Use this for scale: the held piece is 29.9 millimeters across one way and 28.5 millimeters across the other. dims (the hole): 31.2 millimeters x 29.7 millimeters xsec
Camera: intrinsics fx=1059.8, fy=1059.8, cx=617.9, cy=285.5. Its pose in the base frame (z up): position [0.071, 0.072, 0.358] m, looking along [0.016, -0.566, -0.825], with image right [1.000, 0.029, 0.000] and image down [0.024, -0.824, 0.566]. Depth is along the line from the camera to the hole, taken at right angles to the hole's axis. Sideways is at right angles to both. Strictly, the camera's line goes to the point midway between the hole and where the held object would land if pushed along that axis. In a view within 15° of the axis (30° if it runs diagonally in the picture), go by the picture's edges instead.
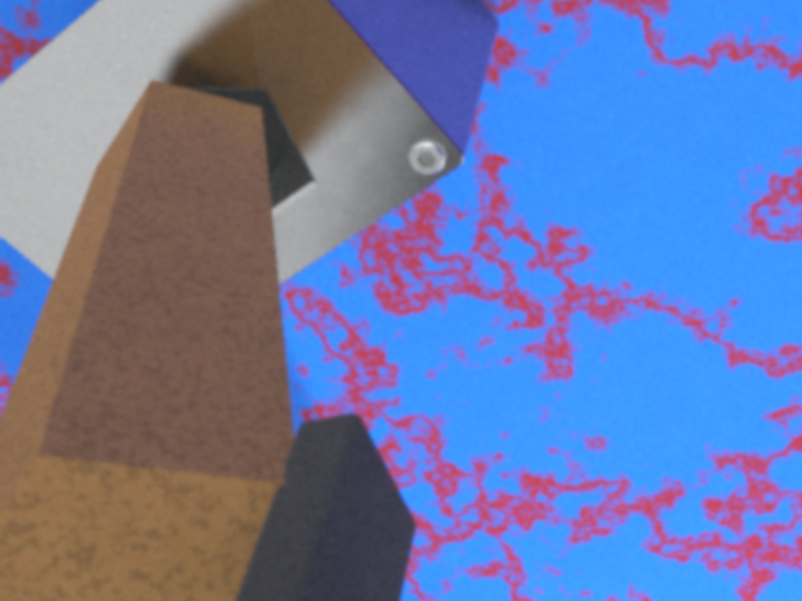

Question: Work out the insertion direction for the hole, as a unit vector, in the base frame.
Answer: [0.00, 0.00, -1.00]
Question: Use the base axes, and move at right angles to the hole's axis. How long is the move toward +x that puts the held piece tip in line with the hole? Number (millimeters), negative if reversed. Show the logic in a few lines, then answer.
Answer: Move to the right ≈ 4.2 mm, along [0.79, -0.61, 0.00]
Move away from the viewer ≈ 0.6 mm, along [-0.61, -0.79, 0.00]
x: 4.2 × 0.79 + 0.6 × -0.61 = 3.0 mm
Answer: 3.0
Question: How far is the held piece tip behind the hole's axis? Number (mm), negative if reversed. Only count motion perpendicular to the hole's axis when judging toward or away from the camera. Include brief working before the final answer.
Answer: Tip at (192, 161), hole at (224, 158)
Gap along the axis ≈ 7.3 mm
Pushed straight in, it lands at (205, 143)
Its miss has a component of 2.8 px toward the viewer
Scale that way ≈ 4.49 px/mm
Offset = 2.8 / 4.49 = 0.6 mm
Answer: -0.6
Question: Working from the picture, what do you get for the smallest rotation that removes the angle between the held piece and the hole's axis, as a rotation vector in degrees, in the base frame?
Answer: [11, -18, 0]
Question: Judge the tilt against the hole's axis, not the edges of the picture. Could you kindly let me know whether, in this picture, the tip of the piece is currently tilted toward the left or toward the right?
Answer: The tip is tilted toward the left.
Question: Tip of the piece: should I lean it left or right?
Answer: Right.
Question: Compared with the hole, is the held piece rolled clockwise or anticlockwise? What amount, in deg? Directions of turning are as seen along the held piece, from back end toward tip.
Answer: 21° clockwise
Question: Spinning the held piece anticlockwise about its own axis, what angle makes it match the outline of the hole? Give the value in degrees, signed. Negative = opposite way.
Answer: 21
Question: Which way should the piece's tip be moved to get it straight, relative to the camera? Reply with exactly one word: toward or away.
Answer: toward
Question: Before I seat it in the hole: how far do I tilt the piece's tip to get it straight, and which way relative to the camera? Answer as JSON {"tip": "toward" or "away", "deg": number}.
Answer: {"tip": "toward", "deg": 20}
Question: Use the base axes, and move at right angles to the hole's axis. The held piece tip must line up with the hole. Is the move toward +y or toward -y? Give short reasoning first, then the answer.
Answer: Move to the right ≈ 4.2 mm, along [0.79, -0.61, 0.00]
Move away from the viewer ≈ 0.6 mm, along [-0.61, -0.79, 0.00]
y: 4.2 × -0.61 + 0.6 × -0.79 = -3.0 mm
Answer: -y
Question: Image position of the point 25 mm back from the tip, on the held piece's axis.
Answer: (187, 206)
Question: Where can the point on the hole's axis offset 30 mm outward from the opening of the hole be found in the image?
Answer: (168, 243)
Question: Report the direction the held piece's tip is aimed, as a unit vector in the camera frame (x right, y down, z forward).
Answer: [-0.32, -0.39, 0.87]
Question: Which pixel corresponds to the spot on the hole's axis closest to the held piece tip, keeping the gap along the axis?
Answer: (211, 176)
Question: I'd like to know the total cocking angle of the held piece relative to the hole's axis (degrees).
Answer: 21
